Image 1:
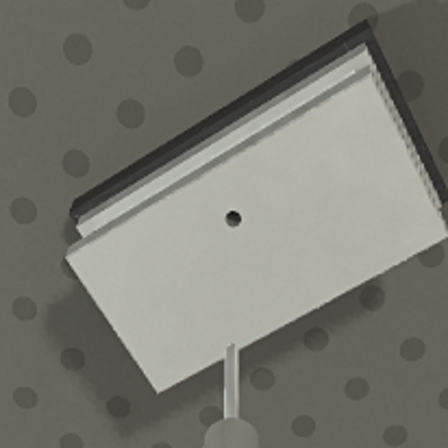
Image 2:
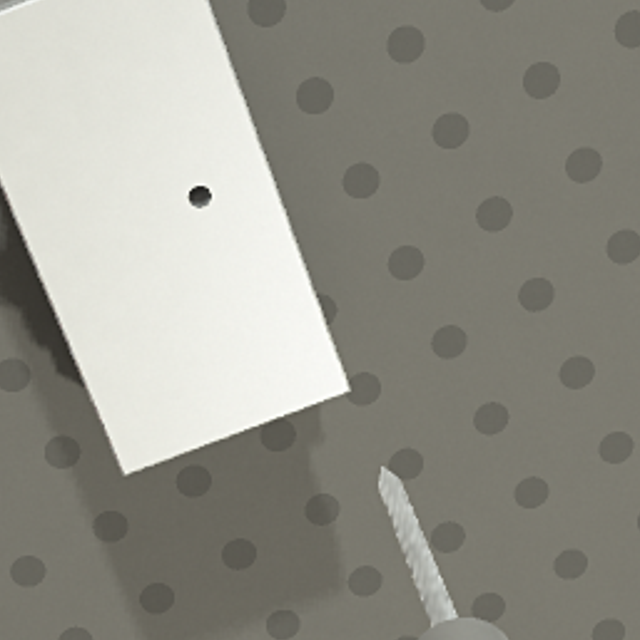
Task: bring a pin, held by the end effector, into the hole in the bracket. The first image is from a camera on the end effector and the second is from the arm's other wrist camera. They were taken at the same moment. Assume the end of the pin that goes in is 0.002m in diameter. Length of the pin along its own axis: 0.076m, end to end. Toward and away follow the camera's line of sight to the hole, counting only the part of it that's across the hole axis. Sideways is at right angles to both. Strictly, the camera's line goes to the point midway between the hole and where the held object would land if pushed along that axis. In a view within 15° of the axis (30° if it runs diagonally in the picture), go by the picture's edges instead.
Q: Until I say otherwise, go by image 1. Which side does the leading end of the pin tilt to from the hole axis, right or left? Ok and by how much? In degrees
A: left, 2°

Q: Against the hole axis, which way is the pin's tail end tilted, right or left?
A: right

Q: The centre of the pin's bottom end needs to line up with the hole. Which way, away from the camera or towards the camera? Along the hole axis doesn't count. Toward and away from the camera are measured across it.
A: away

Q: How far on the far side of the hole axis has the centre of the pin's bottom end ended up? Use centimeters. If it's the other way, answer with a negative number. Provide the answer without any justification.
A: -0.7

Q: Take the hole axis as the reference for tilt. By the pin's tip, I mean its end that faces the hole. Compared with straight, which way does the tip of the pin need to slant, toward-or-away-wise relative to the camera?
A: Away from the camera

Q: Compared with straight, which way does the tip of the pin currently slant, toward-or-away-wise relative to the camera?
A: Toward the camera
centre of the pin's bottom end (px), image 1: (231, 343)
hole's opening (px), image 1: (233, 219)
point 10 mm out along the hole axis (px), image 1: (231, 237)
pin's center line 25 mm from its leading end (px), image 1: (231, 433)
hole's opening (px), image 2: (200, 196)
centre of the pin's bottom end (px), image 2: (383, 468)
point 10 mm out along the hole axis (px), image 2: (209, 218)
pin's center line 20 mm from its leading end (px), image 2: (436, 601)
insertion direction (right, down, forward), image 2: [-0.06, -0.25, 0.97]
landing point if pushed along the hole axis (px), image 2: (247, 219)
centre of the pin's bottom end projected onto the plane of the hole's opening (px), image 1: (244, 182)
